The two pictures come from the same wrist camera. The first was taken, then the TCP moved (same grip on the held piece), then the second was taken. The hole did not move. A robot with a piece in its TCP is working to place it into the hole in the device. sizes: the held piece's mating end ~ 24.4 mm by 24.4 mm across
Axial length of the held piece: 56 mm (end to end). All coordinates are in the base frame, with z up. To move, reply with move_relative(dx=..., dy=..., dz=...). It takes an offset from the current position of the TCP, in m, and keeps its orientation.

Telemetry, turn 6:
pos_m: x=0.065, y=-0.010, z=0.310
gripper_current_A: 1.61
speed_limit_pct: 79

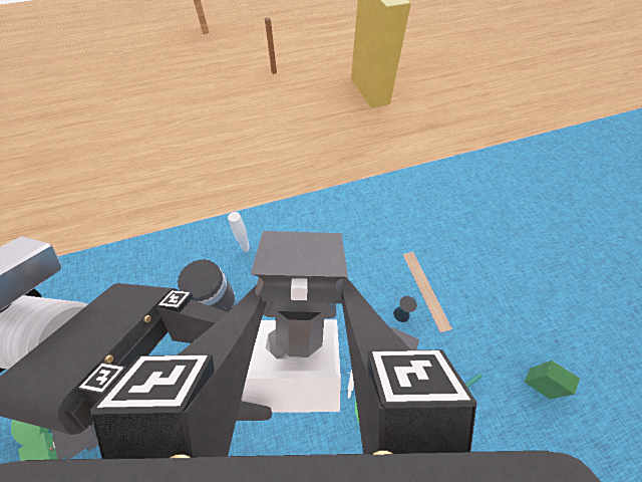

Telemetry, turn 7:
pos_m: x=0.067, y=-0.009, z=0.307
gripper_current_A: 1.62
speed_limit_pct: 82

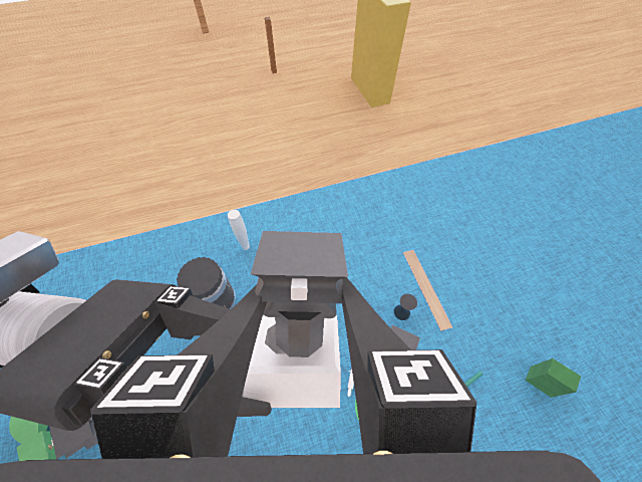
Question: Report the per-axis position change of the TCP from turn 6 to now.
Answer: x=0.002, y=0.001, z=-0.003
